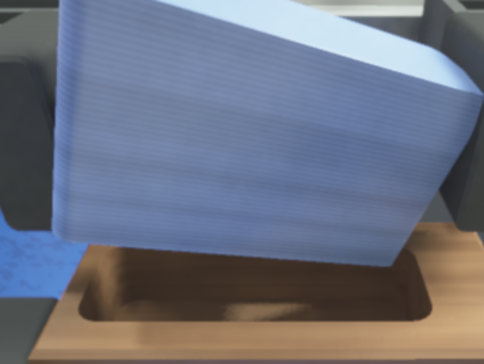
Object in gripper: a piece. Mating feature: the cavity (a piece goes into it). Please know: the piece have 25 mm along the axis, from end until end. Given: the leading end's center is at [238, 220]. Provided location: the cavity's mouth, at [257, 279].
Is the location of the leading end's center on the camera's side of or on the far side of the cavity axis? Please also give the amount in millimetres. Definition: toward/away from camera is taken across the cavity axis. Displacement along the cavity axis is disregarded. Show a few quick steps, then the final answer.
Leading end at [238, 220], cavity at [257, 279]
Gap along the axis ≈ 8.7 mm
Pushed straight in, it lands at [242, 273]
Its miss has a component of 7.7 px away from the camera
Scale that way ≈ 4.29 px/mm
Offset = 7.7 / 4.29 = 1.8 mm
So: Far side, 1.8 mm

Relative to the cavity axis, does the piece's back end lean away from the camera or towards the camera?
Towards

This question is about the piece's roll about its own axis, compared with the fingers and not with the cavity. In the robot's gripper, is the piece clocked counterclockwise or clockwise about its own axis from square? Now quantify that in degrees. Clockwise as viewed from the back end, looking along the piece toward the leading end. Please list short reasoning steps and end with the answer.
Across its leading end, its midline runs from [52, 200] to [376, 235]
Square in the fingers, that would run from [63, 169] to [389, 264]
So it's rolled about 18° counterclockwise
So: Counterclockwise, 18°

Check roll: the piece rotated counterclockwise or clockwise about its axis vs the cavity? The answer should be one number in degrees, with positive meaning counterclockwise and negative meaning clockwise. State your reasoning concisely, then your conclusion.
Across its leading end, its midline runs from [52, 200] to [376, 235]
Matched to the cavity, that would run from [63, 169] to [389, 264]
So it's rolled about 18° counterclockwise
So: 18

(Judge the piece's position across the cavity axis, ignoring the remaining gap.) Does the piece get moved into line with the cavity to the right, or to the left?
right

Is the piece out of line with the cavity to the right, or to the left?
left

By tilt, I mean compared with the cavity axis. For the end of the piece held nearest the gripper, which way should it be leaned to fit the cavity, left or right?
left

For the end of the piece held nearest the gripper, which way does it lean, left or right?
right
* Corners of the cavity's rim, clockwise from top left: [107, 245], [411, 245], [438, 321], [70, 322]
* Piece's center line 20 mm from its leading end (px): [288, 69]
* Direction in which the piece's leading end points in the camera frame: [-0.33, 0.70, 0.63]
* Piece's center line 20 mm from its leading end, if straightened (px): [227, 57]
